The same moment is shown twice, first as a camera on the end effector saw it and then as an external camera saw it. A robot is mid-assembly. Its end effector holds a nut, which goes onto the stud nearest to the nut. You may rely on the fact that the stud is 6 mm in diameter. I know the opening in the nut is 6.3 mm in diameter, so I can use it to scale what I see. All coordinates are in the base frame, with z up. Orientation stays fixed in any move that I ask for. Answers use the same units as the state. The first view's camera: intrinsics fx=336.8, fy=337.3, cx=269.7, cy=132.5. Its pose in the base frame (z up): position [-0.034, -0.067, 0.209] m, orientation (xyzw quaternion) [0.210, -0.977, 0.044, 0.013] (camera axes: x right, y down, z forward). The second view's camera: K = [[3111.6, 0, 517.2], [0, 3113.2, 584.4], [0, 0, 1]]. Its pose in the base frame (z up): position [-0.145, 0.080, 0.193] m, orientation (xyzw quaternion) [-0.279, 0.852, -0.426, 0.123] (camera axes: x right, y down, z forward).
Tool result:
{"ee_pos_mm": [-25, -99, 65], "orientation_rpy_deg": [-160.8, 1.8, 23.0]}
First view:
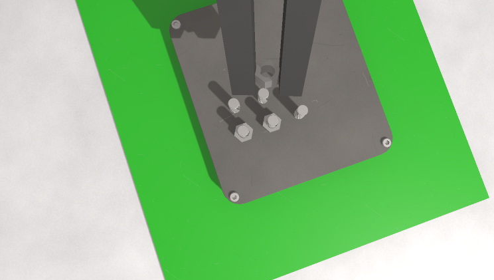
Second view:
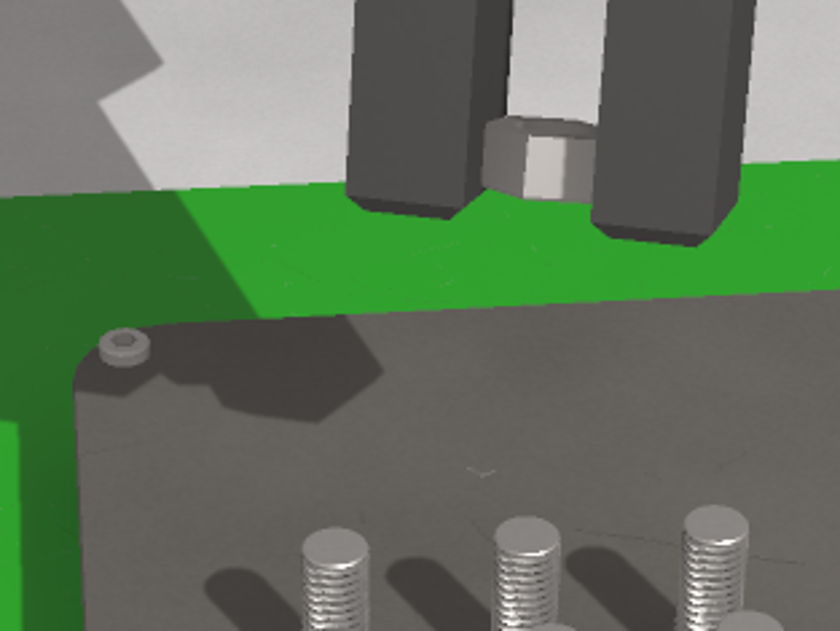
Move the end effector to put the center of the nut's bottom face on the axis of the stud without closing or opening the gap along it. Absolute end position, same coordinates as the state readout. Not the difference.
[-24, -99, 65]
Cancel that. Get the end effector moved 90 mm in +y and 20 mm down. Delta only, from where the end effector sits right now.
[0, 90, -20]
